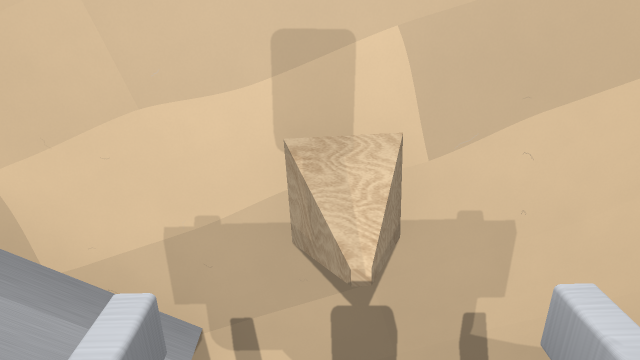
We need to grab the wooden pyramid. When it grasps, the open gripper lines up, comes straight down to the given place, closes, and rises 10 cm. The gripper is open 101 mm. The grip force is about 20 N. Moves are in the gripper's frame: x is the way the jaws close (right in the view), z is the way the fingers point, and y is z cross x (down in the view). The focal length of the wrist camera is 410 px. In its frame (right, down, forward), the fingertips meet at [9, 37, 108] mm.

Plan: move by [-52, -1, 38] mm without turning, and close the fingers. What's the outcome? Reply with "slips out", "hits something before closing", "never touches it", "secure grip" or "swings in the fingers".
hits something before closing

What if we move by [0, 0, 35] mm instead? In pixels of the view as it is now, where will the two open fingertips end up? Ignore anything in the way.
[197, 252] and [491, 246]

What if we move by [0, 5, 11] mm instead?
[177, 313] and [522, 306]

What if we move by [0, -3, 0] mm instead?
[160, 314] and [548, 305]

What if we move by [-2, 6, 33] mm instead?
[191, 271] and [484, 265]

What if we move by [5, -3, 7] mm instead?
[187, 297] and [552, 289]

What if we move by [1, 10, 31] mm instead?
[199, 284] and [494, 277]
